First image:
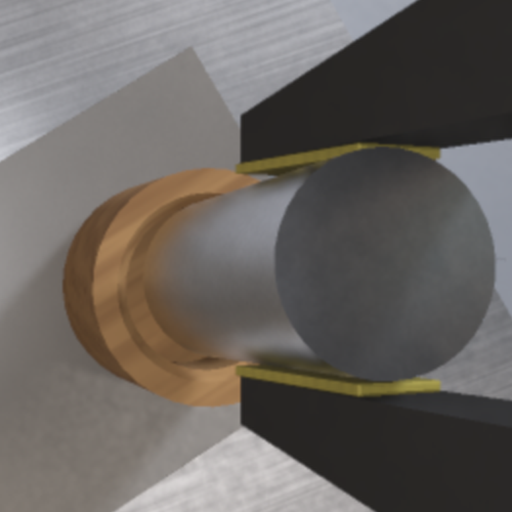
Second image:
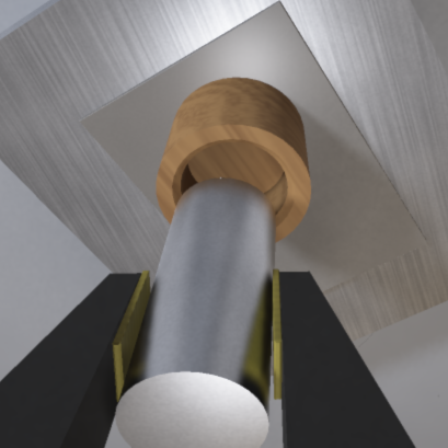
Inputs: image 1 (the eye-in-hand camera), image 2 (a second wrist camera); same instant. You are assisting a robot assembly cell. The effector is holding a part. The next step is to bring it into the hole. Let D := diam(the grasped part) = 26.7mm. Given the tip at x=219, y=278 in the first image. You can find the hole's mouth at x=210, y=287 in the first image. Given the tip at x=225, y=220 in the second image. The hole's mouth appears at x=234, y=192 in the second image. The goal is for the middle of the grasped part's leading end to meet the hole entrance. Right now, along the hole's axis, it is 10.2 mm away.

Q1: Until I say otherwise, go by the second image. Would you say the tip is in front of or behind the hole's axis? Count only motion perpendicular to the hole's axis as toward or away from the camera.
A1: behind
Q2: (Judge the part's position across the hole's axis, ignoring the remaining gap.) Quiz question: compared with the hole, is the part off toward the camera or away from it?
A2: Away from it
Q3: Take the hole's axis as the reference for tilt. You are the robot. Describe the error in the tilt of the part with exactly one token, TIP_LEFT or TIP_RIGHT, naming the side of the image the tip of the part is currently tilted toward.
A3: TIP_RIGHT
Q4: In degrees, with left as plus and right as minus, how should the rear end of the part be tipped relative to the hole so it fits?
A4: -2°
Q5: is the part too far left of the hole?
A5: yes
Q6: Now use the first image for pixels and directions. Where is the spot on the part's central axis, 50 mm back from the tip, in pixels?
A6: x=355, y=266
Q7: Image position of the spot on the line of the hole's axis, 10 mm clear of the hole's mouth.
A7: x=228, y=288
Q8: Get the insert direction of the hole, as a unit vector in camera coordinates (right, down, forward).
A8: [-0.13, 0.00, 0.99]
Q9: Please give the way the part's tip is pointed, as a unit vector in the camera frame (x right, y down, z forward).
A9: [-0.13, 0.04, 0.99]
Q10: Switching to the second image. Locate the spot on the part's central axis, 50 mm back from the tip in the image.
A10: x=198, y=385
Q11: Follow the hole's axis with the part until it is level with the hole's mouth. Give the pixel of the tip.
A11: x=227, y=197
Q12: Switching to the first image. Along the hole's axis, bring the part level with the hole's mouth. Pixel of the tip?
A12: x=201, y=277
